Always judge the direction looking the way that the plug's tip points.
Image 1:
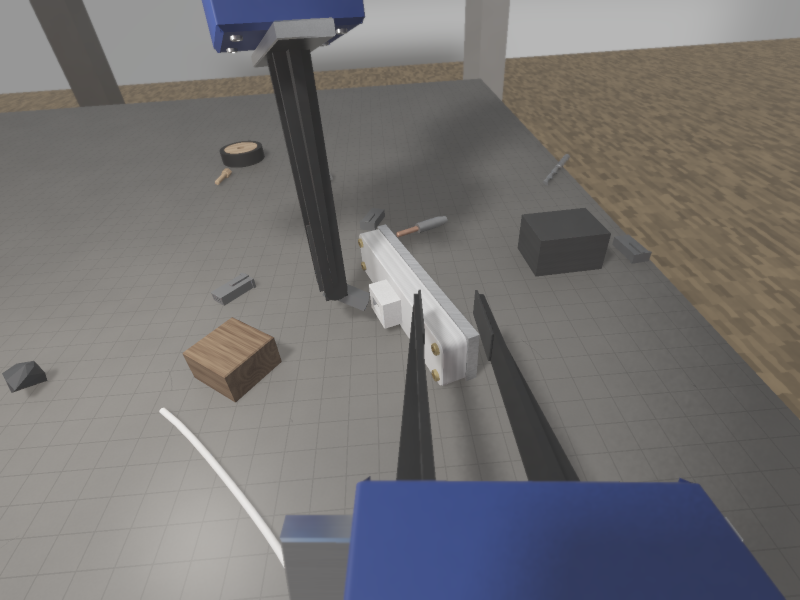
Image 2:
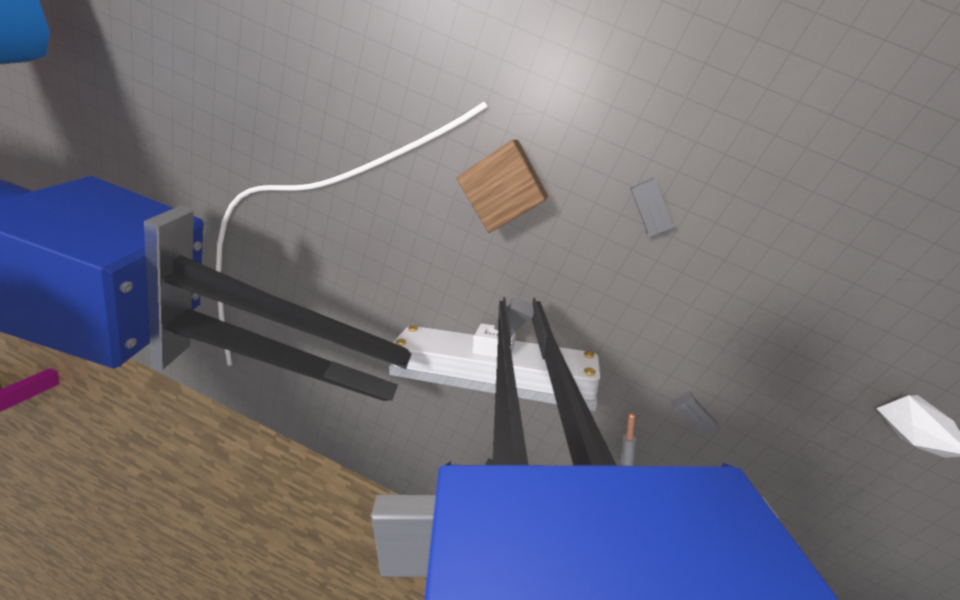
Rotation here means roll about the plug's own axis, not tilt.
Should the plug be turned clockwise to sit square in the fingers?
no
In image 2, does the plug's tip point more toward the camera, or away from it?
away
